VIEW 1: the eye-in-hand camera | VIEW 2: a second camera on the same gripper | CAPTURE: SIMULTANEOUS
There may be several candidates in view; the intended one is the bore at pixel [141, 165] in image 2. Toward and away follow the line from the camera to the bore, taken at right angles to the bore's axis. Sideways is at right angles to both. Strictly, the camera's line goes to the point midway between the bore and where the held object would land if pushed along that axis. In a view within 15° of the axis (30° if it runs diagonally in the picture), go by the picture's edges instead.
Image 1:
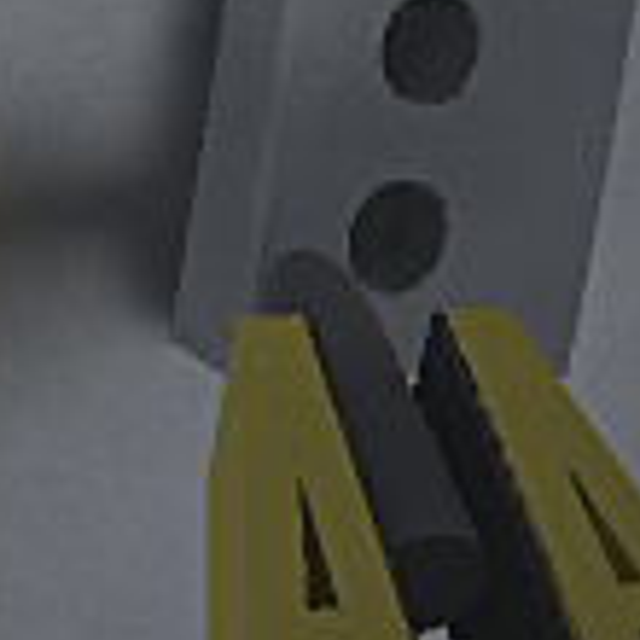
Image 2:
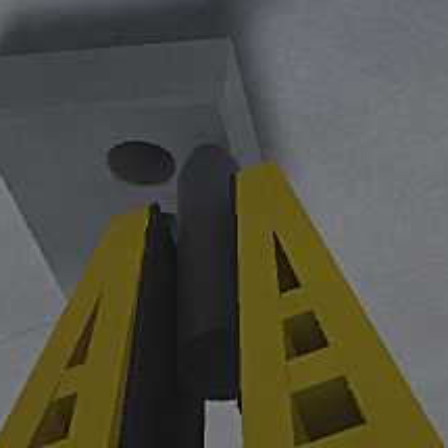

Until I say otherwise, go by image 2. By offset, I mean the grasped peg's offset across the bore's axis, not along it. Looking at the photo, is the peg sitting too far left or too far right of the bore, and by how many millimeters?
Too far right, 7.8 mm
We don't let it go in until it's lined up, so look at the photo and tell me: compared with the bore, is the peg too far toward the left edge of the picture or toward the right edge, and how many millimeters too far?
Toward the right edge, 7.8 mm
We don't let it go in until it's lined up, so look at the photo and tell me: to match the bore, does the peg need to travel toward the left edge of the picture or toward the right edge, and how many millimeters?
Toward the left edge, 7.8 mm
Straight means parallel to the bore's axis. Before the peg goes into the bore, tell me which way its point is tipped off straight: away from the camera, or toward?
Away
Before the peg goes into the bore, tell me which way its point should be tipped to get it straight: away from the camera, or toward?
Toward
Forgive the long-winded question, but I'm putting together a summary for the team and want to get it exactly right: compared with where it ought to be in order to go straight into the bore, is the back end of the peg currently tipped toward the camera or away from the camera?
Toward
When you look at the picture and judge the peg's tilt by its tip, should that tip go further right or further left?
The tip should go further right.
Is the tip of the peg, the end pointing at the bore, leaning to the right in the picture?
No
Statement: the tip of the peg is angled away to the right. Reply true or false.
false
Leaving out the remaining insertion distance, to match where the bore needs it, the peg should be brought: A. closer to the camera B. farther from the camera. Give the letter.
B
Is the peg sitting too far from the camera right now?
No
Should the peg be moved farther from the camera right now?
Yes
